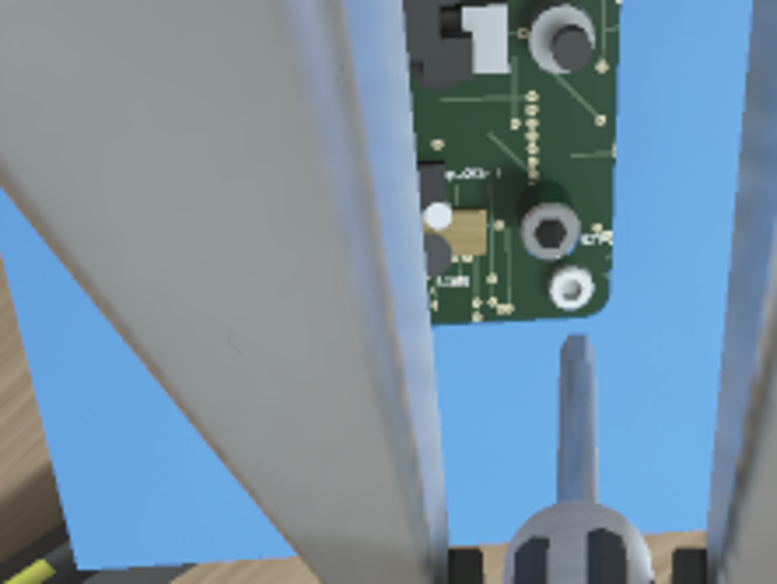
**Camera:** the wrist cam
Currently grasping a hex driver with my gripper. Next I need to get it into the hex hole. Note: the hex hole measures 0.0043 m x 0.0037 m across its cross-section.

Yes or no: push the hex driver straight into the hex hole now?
No. Tilt the hex driver's rear end 4° to the right and 16° away from the viewer, pivoting on its tip. Then push it straight in.
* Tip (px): (577, 349)
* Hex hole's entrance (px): (550, 233)
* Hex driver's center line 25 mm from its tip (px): (577, 423)
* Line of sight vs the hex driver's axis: 17°
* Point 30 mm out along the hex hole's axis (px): (582, 371)
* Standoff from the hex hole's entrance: 25.4 mm
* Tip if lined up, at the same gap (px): (577, 348)
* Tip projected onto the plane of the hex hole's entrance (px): (550, 234)
